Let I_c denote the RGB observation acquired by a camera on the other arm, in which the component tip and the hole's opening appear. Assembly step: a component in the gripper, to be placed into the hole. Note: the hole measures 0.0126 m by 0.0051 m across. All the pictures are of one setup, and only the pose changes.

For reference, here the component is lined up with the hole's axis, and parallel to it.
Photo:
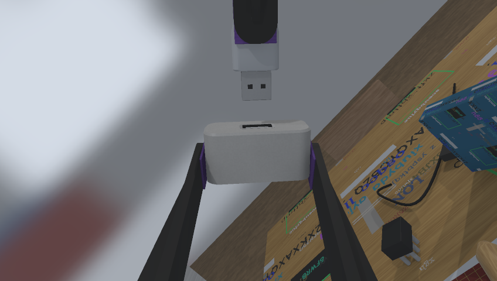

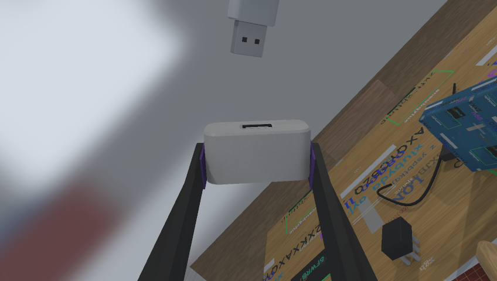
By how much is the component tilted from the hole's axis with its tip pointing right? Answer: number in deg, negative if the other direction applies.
-11

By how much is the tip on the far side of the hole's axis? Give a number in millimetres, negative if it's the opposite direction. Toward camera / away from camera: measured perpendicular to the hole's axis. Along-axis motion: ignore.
-2.2

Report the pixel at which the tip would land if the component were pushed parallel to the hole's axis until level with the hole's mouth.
x=248, y=127

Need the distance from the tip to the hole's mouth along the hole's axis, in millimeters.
29.7 mm

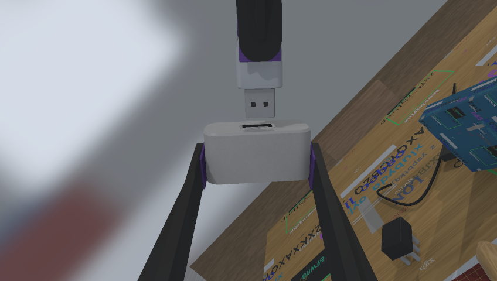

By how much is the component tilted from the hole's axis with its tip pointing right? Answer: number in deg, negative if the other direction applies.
0

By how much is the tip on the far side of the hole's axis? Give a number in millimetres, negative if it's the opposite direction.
-2.2

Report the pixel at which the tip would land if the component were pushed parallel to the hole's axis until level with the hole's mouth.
x=260, y=127

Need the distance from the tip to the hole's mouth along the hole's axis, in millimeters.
4.3 mm
